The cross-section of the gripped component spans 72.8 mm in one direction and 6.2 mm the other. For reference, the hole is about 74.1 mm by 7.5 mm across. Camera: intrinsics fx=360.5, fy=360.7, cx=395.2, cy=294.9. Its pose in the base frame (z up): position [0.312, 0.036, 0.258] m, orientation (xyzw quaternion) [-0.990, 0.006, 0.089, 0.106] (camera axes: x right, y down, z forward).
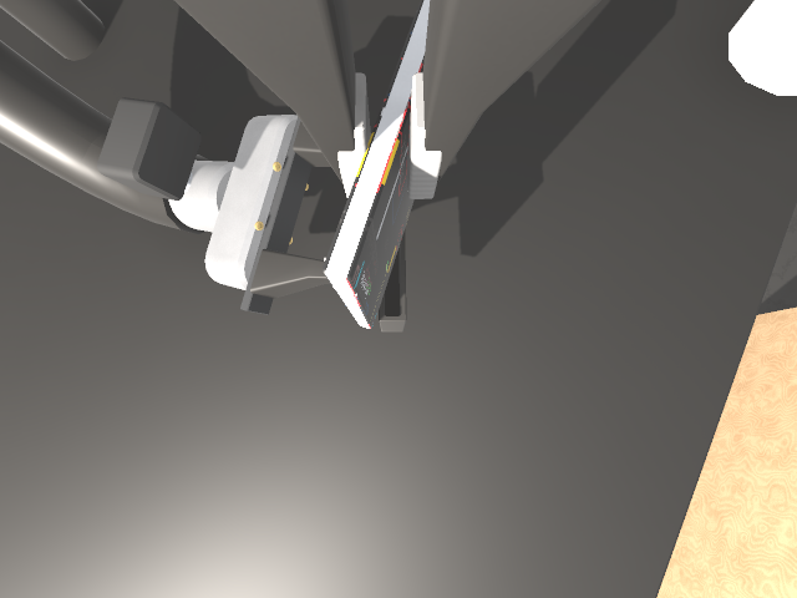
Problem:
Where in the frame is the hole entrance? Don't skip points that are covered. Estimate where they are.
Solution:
[391, 232]
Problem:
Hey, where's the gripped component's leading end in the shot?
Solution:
[391, 247]
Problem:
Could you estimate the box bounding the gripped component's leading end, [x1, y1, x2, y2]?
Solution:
[359, 174, 420, 328]
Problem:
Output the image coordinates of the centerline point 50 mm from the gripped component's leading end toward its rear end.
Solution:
[391, 190]
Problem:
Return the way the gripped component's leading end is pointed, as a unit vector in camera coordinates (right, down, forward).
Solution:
[-0.01, 0.21, 0.98]
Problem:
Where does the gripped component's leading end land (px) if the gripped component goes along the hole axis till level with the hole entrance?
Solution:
[391, 247]
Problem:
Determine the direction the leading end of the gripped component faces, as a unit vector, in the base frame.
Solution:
[-0.19, 0.00, -0.98]
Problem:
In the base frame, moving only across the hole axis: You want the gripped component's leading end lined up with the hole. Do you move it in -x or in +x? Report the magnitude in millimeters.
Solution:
0 mm
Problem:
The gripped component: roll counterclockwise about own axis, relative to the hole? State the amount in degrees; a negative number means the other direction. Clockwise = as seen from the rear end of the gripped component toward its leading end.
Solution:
-18
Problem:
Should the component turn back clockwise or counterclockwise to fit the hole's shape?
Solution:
counterclockwise
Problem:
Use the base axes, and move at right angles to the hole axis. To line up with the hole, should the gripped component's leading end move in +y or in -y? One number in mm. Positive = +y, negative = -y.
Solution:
+7
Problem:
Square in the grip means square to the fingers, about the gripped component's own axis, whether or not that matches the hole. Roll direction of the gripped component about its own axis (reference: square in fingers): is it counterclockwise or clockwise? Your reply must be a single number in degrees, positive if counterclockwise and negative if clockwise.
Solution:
-18
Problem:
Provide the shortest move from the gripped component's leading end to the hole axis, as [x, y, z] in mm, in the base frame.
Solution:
[0.2, 7.0, 0.0]
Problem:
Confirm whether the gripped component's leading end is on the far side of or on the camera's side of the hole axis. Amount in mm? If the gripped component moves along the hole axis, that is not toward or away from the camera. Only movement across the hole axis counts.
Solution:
Camera's side, 7 mm
